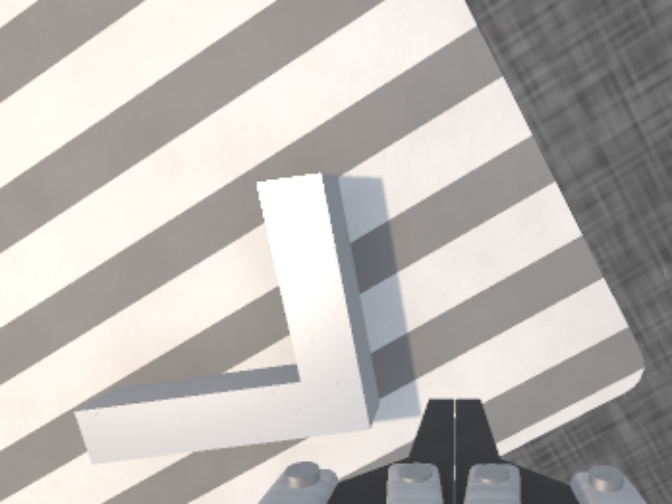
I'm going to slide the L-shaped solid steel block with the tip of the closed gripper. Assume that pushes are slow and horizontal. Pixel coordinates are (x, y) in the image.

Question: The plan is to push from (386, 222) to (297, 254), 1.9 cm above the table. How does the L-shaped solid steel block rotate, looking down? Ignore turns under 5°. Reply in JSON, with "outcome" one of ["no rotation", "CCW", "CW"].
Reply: {"outcome": "CCW"}
